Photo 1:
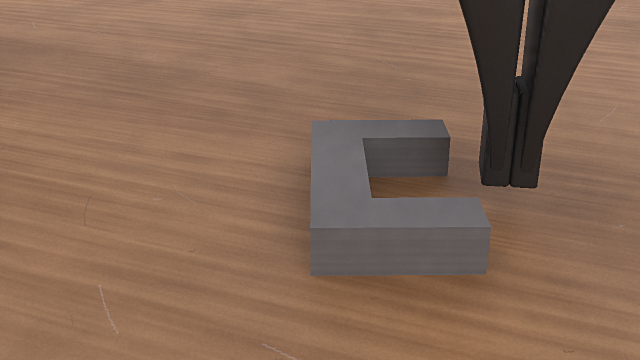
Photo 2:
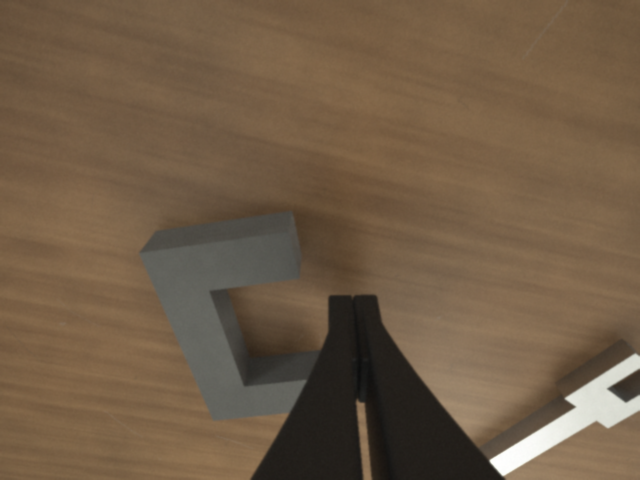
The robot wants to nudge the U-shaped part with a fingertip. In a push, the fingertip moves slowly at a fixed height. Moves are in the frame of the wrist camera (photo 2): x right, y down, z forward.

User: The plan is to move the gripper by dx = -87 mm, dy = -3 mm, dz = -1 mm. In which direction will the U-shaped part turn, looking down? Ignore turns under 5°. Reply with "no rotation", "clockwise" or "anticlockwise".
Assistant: anticlockwise
